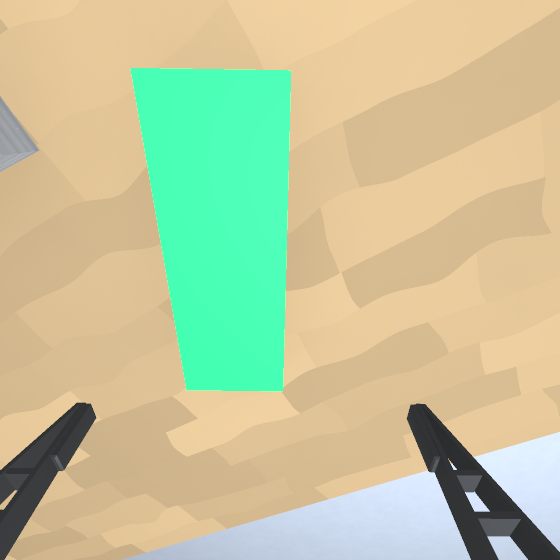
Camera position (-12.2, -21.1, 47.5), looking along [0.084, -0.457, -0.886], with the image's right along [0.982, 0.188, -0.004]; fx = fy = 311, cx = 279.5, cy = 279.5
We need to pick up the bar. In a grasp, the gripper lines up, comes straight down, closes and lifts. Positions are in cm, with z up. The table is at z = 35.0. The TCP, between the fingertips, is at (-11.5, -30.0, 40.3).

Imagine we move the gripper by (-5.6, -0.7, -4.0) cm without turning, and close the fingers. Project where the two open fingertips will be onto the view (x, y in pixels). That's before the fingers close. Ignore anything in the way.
(13, 328) and (250, 329)

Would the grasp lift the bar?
No.

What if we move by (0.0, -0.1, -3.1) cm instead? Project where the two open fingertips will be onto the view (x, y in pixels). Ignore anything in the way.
(133, 350) and (380, 351)

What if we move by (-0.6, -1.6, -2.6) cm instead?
(115, 382) and (359, 383)
